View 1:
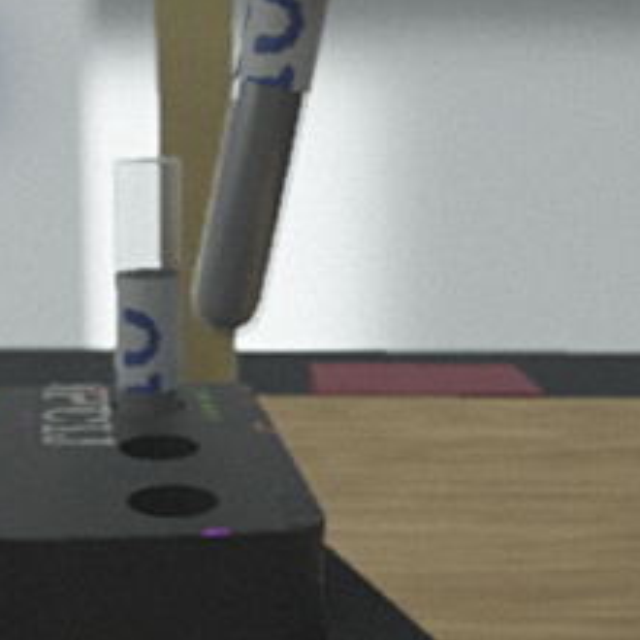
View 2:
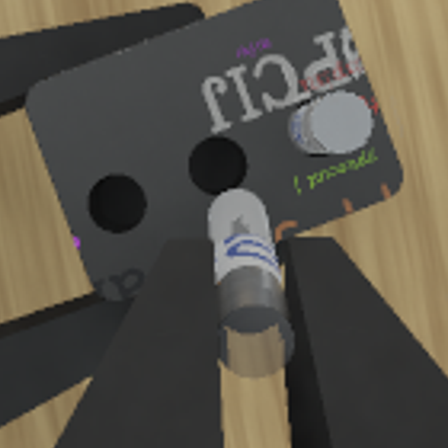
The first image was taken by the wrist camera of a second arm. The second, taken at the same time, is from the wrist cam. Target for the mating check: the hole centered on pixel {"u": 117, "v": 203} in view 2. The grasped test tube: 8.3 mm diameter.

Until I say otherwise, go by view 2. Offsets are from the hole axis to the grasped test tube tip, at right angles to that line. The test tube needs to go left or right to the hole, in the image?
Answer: Left

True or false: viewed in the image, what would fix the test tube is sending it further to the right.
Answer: False

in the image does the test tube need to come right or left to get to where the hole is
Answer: left

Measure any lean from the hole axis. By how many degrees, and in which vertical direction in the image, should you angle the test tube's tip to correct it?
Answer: 11.7° down

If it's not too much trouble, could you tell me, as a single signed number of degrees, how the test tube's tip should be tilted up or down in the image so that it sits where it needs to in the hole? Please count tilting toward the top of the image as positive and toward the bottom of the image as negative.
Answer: -11.7°
